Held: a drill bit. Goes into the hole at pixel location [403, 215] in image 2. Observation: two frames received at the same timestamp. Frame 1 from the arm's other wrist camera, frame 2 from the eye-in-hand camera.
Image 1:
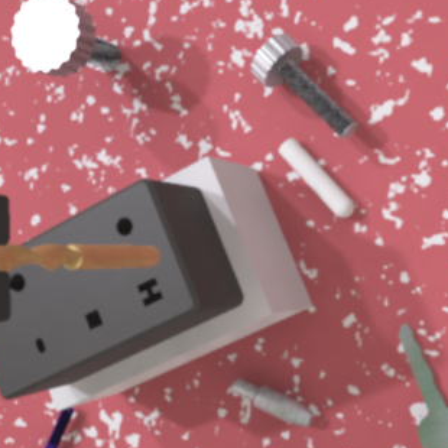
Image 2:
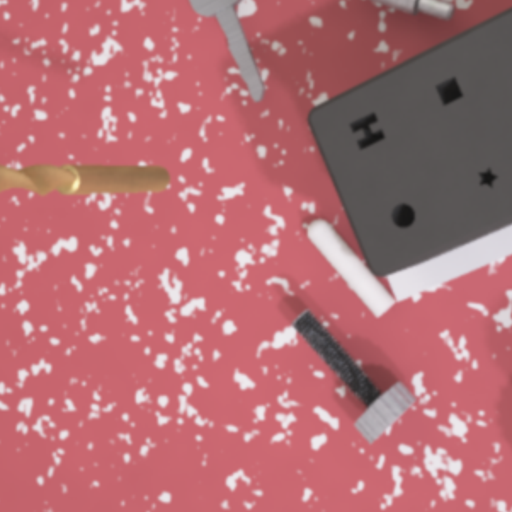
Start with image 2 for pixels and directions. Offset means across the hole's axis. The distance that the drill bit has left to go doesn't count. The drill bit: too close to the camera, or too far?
Too far
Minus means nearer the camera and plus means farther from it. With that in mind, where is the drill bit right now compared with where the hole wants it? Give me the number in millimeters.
+35.5 mm
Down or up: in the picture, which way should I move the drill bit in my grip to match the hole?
down
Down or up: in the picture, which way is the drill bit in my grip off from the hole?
up
